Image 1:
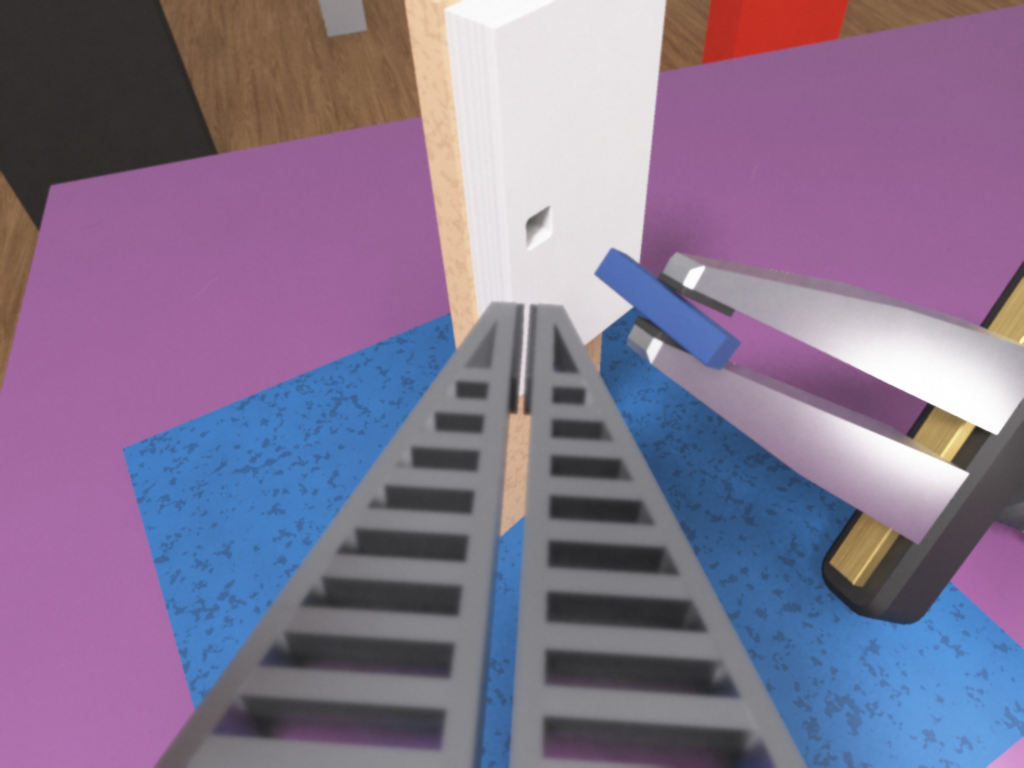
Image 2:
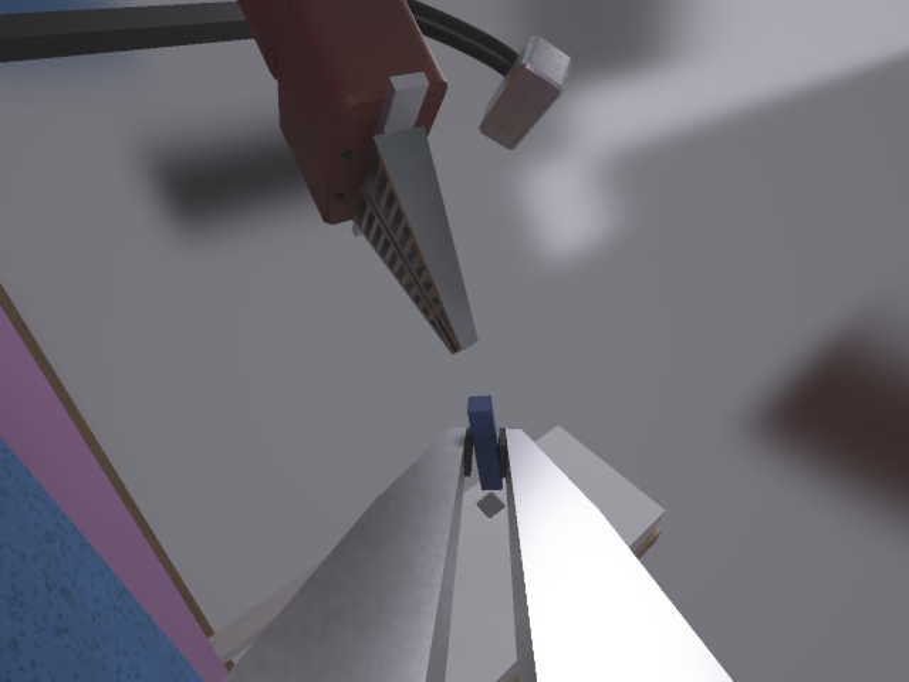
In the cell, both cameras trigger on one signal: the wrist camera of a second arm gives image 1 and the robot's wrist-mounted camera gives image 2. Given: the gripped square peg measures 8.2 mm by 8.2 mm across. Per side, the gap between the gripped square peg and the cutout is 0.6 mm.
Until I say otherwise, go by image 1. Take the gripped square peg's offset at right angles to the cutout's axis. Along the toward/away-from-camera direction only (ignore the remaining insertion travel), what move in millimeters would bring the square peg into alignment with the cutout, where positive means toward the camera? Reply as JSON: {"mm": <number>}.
{"mm": 3.4}
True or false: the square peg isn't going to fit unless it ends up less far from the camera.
True
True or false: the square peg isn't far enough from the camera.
False
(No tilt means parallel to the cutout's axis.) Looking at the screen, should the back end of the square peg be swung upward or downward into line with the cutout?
upward
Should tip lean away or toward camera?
toward
